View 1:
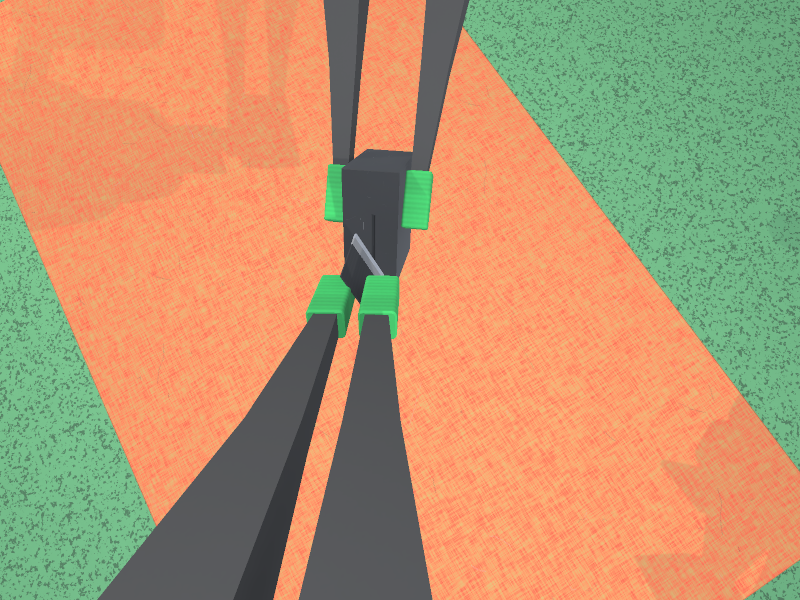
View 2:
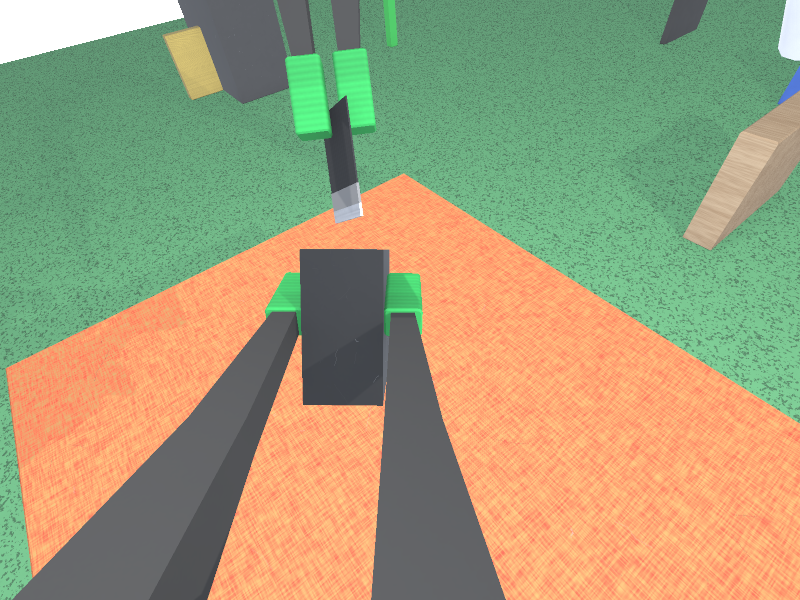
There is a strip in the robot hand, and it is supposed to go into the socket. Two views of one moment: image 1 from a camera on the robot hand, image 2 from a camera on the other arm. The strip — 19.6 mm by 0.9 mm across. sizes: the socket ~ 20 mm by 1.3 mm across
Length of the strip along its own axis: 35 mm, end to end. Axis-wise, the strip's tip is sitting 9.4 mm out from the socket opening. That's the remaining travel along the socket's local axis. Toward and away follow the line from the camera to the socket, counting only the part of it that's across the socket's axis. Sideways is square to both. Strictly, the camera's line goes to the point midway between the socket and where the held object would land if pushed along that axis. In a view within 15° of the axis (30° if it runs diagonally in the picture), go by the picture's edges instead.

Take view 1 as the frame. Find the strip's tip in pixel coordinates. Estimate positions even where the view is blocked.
(369, 255)
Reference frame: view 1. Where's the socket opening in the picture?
(373, 239)
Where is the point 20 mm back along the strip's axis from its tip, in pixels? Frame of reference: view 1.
(364, 278)
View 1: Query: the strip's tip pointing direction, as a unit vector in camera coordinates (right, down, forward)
[0.03, -0.49, 0.87]
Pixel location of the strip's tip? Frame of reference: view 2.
(348, 219)
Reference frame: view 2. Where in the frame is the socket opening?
(349, 249)
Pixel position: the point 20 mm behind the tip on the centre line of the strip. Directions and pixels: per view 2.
(339, 156)
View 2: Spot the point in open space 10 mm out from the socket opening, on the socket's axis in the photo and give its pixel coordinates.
(349, 217)
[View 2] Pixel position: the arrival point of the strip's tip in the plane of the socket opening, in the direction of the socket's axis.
(348, 249)
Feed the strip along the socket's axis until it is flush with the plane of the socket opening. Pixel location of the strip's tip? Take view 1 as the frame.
(374, 245)
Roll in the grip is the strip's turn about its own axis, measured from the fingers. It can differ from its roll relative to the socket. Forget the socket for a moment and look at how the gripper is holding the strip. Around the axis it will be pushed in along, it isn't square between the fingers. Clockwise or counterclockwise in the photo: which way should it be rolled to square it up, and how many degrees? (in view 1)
clockwise, 31 degrees
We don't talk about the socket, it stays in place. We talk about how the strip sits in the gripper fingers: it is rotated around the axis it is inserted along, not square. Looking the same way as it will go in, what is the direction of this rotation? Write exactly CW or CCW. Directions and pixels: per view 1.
CCW
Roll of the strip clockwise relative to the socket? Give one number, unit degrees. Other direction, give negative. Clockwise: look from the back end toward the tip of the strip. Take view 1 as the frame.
-33
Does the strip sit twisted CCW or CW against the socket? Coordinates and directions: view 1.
It sits twisted 33° CCW.
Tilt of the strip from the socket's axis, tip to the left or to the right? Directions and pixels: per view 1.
Left
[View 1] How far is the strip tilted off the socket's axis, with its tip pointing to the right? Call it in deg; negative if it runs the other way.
-7
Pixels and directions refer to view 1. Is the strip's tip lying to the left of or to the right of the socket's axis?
Right
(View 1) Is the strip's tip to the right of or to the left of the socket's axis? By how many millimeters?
1.8 mm right
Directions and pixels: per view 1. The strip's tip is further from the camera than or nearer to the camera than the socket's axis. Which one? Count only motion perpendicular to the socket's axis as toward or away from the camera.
Further
